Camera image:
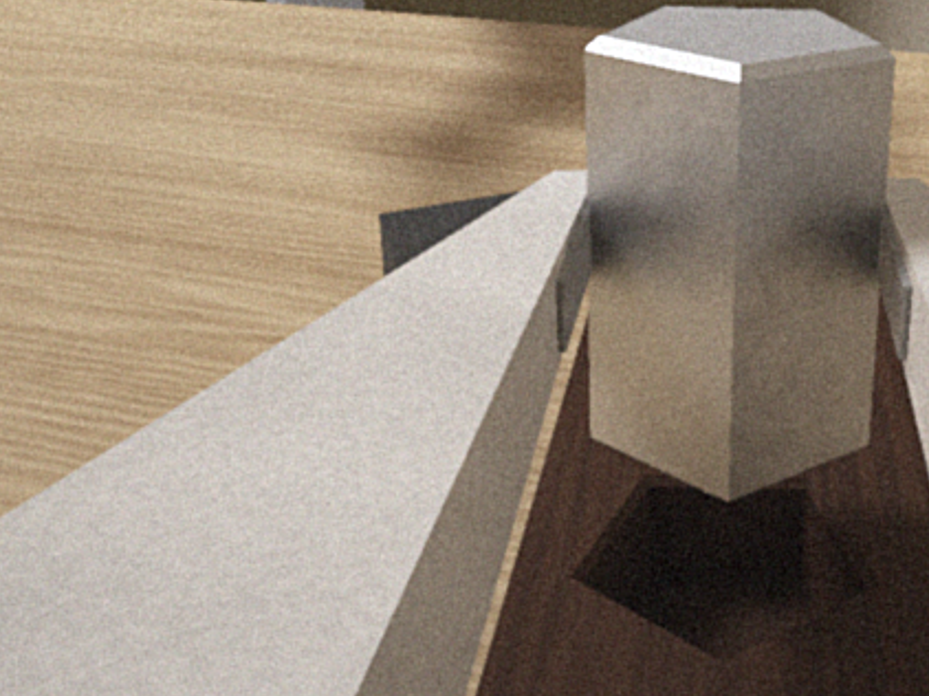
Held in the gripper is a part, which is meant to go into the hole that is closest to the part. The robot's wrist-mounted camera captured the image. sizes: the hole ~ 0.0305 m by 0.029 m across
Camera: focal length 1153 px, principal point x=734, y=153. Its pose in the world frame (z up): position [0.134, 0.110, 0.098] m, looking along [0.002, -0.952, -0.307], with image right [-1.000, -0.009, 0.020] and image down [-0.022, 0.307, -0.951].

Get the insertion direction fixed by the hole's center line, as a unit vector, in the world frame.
[0.00, 0.00, -1.00]

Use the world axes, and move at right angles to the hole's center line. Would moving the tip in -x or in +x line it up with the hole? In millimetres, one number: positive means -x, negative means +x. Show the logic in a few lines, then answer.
Move right ≈ -0.1 mm, along [-1.00, 0.00, 0.00]
Move away from the camera ≈ -0.9 mm, along [0.00, -1.00, 0.00]
x: -0.1 × -1.0 + -0.9 × 0.0 = 0.1 mm
Answer: -0.1

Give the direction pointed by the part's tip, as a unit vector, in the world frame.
[0.01, 0.00, -1.00]

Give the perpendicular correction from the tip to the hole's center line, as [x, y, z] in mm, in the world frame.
[0.1, 0.9, 0.0]
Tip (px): x=729, y=426
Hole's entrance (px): x=726, y=548
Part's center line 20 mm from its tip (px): x=734, y=252
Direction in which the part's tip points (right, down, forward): [-0.03, 0.95, 0.31]
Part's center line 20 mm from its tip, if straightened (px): x=733, y=252
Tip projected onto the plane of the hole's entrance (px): x=727, y=543
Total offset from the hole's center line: 0.9 mm
